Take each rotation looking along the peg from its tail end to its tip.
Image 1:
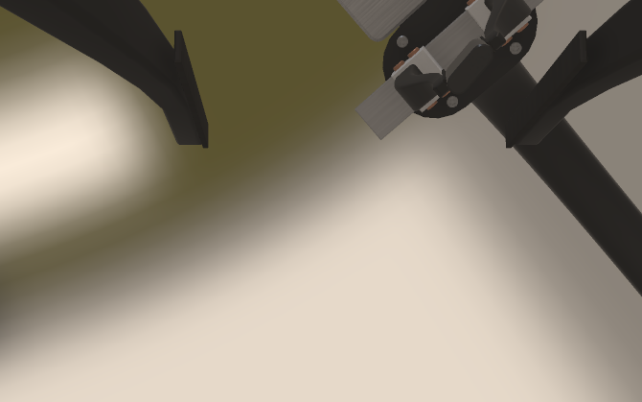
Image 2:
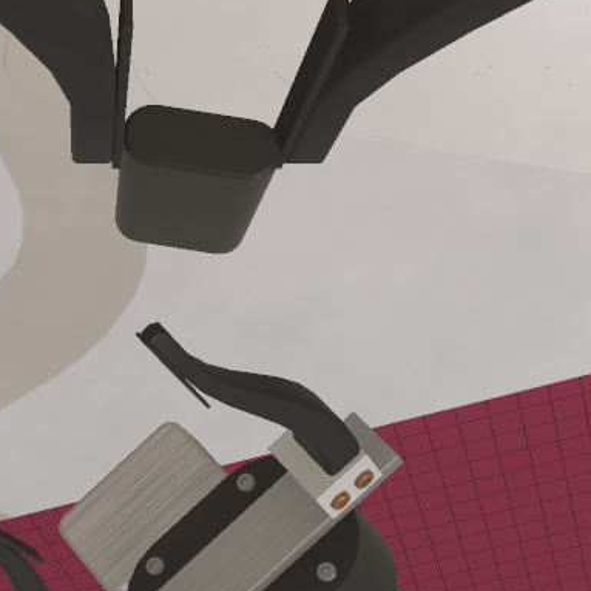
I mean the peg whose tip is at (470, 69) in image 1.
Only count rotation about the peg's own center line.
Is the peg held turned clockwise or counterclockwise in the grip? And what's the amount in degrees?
Clockwise, 9°
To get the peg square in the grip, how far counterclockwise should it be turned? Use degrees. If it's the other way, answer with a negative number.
9
